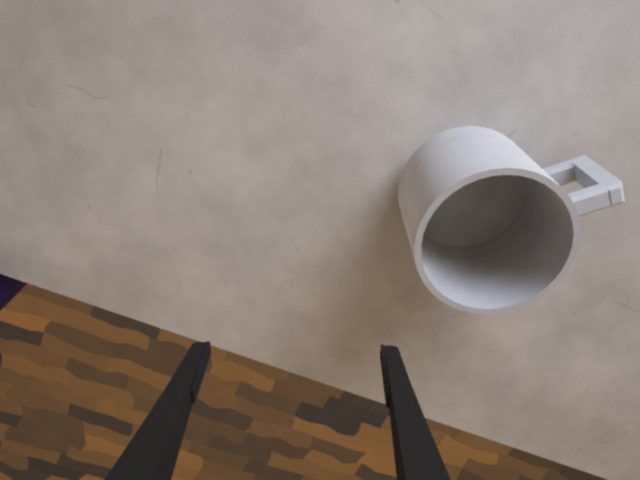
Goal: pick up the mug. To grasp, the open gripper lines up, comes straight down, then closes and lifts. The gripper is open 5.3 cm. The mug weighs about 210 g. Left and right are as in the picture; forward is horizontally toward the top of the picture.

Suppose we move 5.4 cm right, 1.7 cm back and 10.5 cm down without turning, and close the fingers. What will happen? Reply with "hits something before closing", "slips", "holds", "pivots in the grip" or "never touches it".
never touches it
